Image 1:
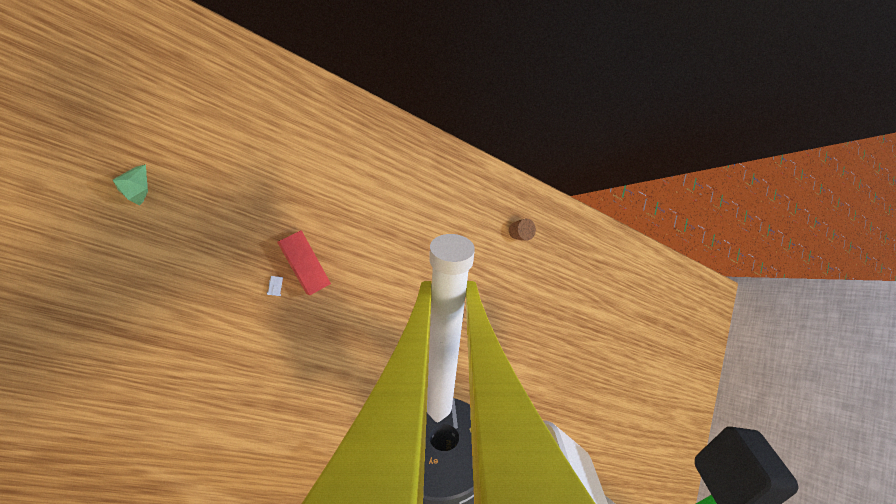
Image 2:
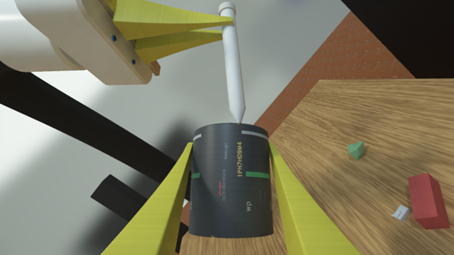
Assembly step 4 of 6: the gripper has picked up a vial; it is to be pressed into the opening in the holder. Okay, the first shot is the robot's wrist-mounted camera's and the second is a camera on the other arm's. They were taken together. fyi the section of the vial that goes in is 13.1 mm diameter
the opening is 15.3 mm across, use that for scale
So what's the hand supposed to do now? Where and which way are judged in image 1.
Tilt the vial's tail end 3° to the left and 5° away from the viewer, pivoting on its tip. Move the vial 3.6 mm to the right and 3.9 mm toward the viewer. Then push it straight in.
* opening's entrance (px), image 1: (444, 437)
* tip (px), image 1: (437, 419)
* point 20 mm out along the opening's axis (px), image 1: (444, 412)
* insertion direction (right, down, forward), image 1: [-0.02, 0.83, 0.56]
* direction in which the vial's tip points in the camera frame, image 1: [-0.06, 0.78, 0.63]
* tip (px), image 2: (239, 123)
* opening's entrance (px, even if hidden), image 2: (233, 133)
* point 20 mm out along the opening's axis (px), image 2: (233, 109)
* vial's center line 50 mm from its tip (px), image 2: (233, 67)
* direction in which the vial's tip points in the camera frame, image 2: [0.09, 0.96, -0.27]
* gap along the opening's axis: 9.3 mm
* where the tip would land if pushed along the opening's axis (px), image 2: (239, 134)
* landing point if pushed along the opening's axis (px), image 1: (437, 430)
